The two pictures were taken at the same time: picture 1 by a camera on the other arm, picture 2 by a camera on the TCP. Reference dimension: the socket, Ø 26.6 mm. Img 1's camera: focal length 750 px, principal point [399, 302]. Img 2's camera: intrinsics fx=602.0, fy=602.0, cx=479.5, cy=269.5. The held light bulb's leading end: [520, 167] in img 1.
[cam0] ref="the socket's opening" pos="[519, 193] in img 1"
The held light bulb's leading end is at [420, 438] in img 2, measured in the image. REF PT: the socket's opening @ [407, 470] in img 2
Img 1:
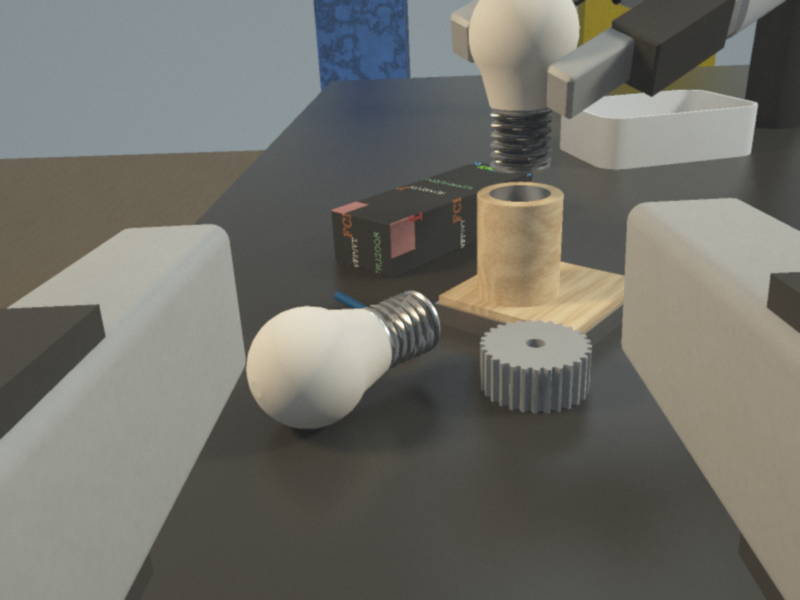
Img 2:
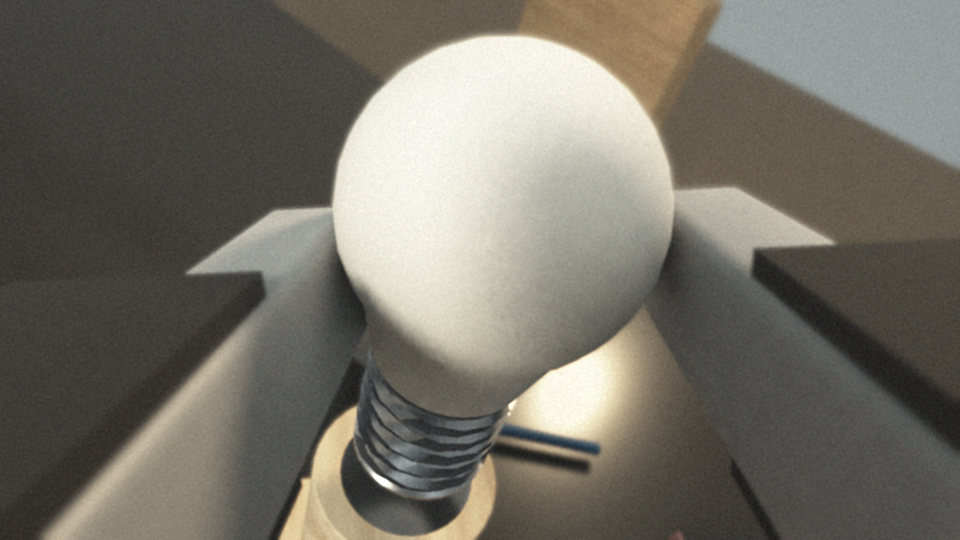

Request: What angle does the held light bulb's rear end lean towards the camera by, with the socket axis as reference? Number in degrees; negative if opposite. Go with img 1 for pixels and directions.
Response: 0

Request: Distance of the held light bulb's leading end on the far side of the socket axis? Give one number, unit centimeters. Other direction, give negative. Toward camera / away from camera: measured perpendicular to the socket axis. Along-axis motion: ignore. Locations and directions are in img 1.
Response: 0.0
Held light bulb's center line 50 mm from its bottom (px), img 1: [523, 43]
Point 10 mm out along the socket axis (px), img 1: [520, 170]
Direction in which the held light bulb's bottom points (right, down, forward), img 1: [0.04, 0.91, 0.41]
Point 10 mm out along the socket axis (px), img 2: [417, 442]
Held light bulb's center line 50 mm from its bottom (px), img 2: [493, 233]
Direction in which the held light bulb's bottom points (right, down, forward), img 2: [-0.26, 0.73, 0.63]
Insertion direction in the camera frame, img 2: [-0.26, 0.74, 0.62]
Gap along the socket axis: 1.1 cm
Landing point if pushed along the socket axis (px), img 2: [408, 470]
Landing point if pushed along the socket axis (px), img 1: [519, 193]
